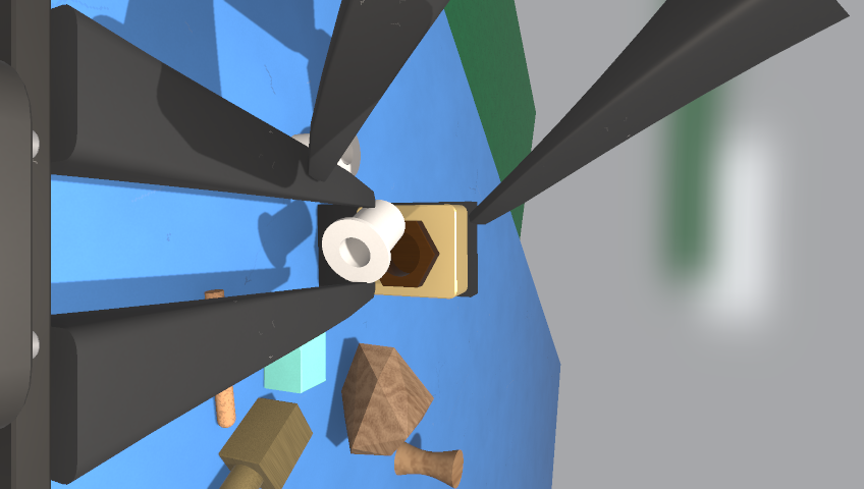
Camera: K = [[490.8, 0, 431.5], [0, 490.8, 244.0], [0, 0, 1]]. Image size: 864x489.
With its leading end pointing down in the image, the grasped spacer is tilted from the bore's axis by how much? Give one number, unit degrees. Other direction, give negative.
-24
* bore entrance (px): (398, 254)
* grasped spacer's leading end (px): (382, 221)
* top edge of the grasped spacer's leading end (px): (375, 200)
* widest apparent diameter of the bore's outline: 45 px
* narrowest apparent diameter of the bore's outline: 41 px
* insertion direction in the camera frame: [0.36, -0.06, 0.93]
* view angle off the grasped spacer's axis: 34°
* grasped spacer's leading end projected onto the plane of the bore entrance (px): (397, 221)
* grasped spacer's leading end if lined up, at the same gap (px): (384, 256)
